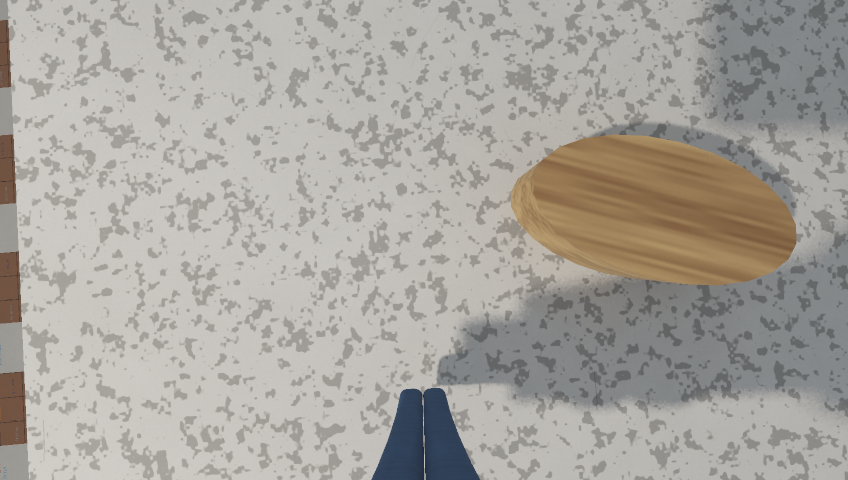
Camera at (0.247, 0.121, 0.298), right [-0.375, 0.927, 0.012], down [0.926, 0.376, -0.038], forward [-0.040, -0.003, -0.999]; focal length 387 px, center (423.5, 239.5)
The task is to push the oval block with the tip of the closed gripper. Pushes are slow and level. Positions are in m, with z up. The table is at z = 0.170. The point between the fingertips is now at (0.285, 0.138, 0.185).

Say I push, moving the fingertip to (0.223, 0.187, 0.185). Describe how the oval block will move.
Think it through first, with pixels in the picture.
The push goes from (423, 401) to (656, 265).
In the picture, it goes mostly right.
The center of mass is at (638, 214).
The push's line passes below the center of mass.
Pushing right, below the center of mass, turns it counterclockwise.
Answer: It slides, and turns counterclockwise by about 15° (seen from above).

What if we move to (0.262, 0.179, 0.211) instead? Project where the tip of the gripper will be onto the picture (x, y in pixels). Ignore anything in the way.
(631, 414)
